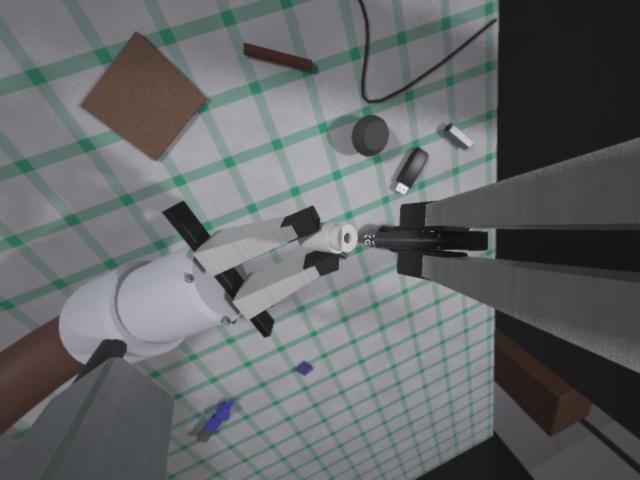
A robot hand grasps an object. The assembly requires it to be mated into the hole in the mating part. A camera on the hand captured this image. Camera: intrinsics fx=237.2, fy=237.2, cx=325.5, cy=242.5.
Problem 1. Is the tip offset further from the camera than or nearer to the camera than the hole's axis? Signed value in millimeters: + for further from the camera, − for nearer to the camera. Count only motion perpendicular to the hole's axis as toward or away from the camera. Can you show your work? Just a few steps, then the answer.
Tip at (365, 239), hole at (347, 238)
Gap along the axis ≈ 14.0 mm
Pushed straight in, it lands at (345, 238)
Its miss has a component of 2.2 px nearer to the camera
Scale that way ≈ 1.4 px/mm
Offset = 2.2 / 1.4 = 1.6 mm
Answer: -1.6
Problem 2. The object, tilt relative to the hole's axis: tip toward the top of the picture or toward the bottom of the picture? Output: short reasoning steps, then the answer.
Tip at (365, 239)
30 mm back along its center line: (435, 240)
If it were straight, that would be at (426, 243)
The difference has a component of 3.2 px toward the top of the picture
At about 2.58 px/mm, that's 3.2 / 2.58 = 1.2 mm
Its rear end leans asin(1.2 / 30) = 2° that way, so its tip points toward the bottom of the picture
Answer: Down
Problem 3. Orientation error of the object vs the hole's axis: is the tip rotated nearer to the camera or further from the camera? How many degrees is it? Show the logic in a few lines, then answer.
If it were straight, the object would be seen about 48° from end-on
It's seen about 66° from end-on
Its rear end leans 66 - 48 = 18° further from the camera, so its tip points nearer to the camera
Answer: Nearer, 18 degrees
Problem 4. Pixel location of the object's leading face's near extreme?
(363, 239)
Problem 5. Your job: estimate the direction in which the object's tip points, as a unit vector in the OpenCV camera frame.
[-0.84, -0.02, 0.55]
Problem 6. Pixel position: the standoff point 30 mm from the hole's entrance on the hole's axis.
(397, 240)
